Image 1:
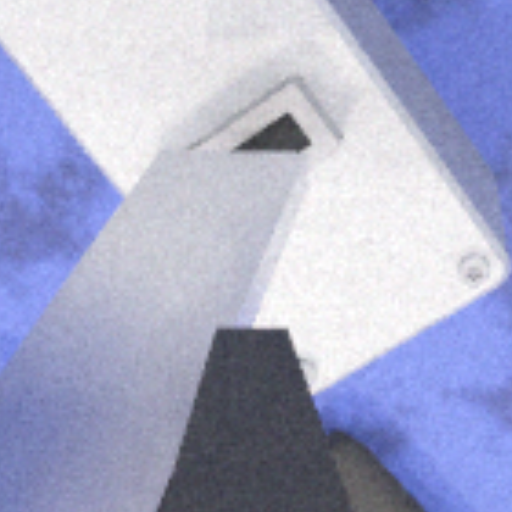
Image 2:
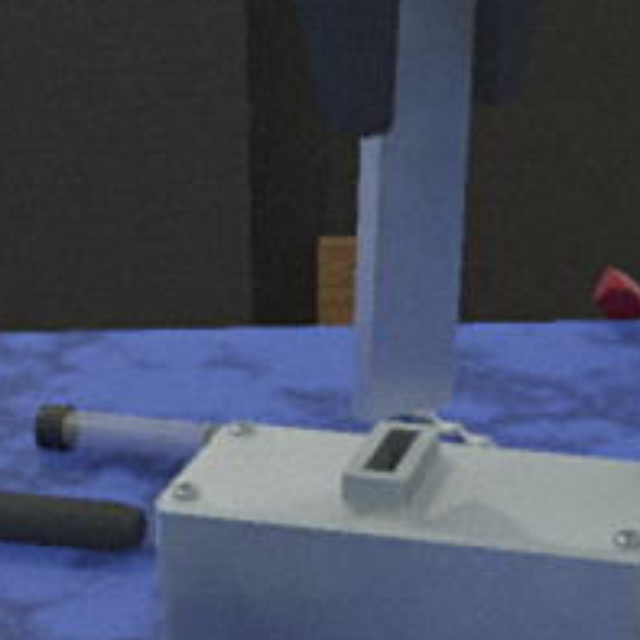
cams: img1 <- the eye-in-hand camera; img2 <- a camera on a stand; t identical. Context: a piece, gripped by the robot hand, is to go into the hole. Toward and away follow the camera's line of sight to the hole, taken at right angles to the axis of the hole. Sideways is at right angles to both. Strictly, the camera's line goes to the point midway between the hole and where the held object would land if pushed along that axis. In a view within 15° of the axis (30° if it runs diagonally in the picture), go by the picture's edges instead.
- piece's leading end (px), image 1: (234, 166)
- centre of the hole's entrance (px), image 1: (240, 168)
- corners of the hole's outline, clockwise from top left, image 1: (170, 192), (288, 111), (313, 144), (195, 223)
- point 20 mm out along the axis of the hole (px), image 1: (220, 220)
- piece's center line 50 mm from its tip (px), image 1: (131, 351)
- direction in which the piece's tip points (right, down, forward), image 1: [0.11, -0.49, 0.86]
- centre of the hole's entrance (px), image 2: (392, 449)
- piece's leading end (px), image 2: (402, 410)
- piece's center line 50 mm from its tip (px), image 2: (415, 139)
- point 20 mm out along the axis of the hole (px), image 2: (393, 349)
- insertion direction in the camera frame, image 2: [0.02, 0.90, 0.44]
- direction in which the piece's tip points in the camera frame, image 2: [-0.02, 0.93, 0.37]
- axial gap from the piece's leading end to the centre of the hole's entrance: 9.1 mm
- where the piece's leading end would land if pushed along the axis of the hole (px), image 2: (402, 456)
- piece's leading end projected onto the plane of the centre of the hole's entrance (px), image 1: (243, 145)

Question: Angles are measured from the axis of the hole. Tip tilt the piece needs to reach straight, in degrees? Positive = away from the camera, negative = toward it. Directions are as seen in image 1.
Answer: +3.8°

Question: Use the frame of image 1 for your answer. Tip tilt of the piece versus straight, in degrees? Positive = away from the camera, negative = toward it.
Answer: -3.8°

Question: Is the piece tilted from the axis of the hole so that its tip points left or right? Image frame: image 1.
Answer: right

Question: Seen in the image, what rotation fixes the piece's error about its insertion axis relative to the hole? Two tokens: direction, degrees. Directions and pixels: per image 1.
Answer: anticlockwise 34.7

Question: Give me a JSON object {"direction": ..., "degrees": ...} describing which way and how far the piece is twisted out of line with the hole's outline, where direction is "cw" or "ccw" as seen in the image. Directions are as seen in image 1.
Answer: {"direction": "cw", "degrees": 34.7}

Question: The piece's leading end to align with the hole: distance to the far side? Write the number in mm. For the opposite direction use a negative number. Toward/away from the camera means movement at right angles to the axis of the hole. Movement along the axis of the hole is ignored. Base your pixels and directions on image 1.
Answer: 3.5

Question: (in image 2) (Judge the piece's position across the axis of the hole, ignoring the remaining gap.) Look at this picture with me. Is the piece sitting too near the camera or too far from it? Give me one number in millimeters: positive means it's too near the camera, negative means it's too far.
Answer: +3.1 mm

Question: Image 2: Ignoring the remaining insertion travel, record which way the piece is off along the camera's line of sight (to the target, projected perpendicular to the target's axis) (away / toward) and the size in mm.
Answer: Toward, 3.1 mm

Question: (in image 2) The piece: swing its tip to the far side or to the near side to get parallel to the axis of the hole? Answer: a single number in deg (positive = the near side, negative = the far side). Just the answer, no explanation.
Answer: -4.6
